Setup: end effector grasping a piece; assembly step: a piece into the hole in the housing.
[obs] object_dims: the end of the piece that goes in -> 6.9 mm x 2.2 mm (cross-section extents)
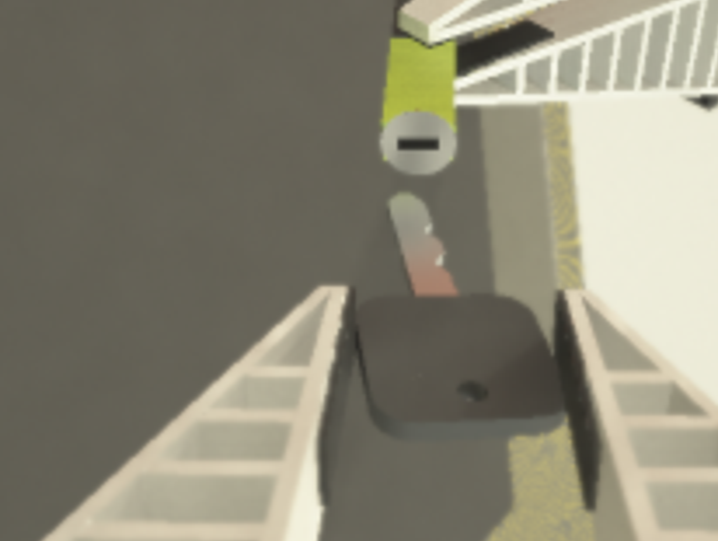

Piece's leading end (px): [403, 198]
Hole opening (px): [418, 143]
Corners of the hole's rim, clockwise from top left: [397, 137], [439, 137], [439, 149], [397, 149]
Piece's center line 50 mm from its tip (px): [468, 392]
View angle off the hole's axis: 33 deg
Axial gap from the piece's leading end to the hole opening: 3 mm
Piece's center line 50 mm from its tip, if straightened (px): [389, 421]
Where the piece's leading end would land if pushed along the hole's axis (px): [404, 188]
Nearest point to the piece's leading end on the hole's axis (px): [417, 154]

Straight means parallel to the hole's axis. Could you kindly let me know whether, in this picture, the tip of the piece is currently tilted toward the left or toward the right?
The tip is tilted toward the left.

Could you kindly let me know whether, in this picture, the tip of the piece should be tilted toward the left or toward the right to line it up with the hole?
The tip should be tilted toward the right.

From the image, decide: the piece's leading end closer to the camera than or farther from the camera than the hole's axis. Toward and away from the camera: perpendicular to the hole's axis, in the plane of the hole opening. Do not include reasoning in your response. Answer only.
Farther

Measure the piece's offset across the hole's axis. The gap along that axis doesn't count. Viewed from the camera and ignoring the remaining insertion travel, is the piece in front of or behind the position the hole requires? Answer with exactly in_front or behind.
behind

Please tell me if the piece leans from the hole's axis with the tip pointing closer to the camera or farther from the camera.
Farther

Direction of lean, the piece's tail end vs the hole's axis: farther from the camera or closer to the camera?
Closer

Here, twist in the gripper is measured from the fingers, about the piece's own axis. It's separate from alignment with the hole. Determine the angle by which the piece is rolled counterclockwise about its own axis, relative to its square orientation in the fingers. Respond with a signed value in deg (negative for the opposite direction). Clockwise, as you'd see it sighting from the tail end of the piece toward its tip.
-7

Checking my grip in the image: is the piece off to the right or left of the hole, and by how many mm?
Left, 2 mm

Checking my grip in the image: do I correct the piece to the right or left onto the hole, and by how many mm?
Right, 2 mm
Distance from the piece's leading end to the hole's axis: 10 mm
